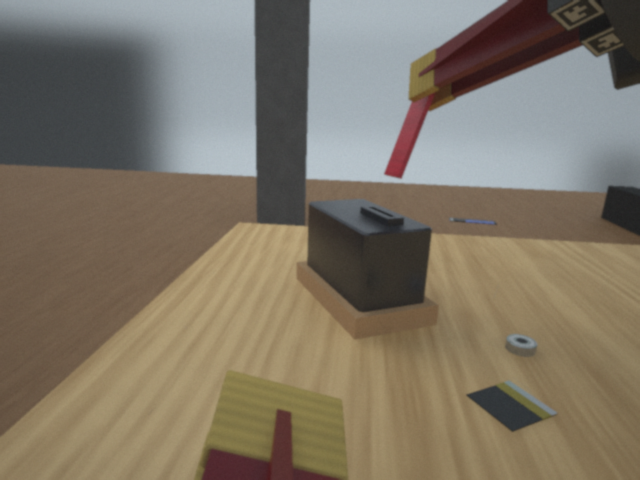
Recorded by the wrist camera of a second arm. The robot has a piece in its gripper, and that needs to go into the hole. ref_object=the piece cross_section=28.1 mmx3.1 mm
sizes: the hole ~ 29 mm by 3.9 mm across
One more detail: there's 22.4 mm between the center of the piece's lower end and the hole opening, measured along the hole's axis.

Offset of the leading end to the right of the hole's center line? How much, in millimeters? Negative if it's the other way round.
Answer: 5.2
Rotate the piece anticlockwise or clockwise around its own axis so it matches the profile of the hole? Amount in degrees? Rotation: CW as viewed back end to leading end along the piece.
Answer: anticlockwise, 13.9°
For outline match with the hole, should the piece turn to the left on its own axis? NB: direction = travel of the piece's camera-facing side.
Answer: no
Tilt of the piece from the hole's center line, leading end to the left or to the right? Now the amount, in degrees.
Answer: left, 16.7°
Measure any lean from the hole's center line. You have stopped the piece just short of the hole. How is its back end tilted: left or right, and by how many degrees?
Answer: Right, 16.7°
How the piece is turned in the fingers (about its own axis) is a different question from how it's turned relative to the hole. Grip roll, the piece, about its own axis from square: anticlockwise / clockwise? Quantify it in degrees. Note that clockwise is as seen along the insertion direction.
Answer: clockwise, 20.3°
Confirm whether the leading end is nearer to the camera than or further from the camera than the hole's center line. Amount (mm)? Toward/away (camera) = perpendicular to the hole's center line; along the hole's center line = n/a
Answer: Unclear from this view: somewhere between 1.0 mm nearer and 12.0 mm further. A closer look or another angle would help.
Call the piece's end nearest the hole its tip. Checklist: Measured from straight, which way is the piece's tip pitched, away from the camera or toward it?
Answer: The tip is pitched 10.5° toward the camera.
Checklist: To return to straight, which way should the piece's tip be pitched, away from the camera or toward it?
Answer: The tip should be pitched 10.5° away from the camera.
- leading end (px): x=392, y=176
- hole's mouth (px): x=381, y=211
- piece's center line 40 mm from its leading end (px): x=415, y=117
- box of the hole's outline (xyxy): [368, 206, 395, 216]
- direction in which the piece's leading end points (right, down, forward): [-0.34, 0.93, 0.16]
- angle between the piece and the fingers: 64.1°
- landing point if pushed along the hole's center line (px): x=389, y=210
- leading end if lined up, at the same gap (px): x=383, y=177
